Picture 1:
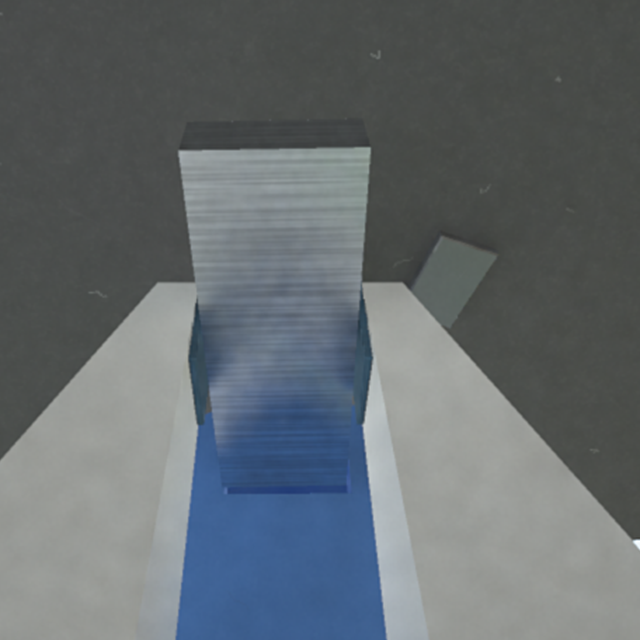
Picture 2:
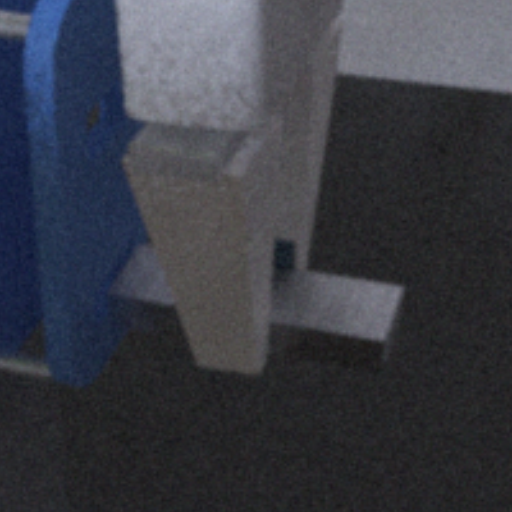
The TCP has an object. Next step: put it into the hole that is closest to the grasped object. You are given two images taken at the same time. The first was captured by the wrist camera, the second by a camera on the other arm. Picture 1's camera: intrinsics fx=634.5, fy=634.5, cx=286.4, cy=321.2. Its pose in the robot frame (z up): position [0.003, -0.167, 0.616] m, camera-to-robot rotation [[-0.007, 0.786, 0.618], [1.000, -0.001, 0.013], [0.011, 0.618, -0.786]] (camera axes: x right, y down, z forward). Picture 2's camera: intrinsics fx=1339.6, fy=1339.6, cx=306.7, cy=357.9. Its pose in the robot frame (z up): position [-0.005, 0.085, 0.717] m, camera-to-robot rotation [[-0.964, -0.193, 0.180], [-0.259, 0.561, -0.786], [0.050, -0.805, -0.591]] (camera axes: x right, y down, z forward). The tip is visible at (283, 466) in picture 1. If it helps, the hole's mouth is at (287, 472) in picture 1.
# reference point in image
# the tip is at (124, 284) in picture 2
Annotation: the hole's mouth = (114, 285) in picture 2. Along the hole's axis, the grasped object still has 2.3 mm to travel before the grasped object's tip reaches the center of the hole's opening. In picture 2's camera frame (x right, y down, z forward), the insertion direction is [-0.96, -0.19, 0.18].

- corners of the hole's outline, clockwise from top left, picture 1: (227, 452), (347, 451), (352, 493), (223, 494)
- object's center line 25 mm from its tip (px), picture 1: (281, 370)
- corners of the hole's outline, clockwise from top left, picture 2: (131, 243), (132, 277), (95, 330), (94, 294)
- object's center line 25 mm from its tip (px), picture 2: (224, 300)
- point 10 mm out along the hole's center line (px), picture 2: (153, 293)
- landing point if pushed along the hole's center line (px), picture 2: (115, 282)
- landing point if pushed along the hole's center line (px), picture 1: (283, 474)
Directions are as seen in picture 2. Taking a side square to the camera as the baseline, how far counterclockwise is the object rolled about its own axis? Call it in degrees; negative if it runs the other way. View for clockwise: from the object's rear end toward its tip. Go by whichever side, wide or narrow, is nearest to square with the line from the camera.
35
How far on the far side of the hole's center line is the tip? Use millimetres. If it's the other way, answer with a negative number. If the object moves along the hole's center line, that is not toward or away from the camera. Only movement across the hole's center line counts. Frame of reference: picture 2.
0.3
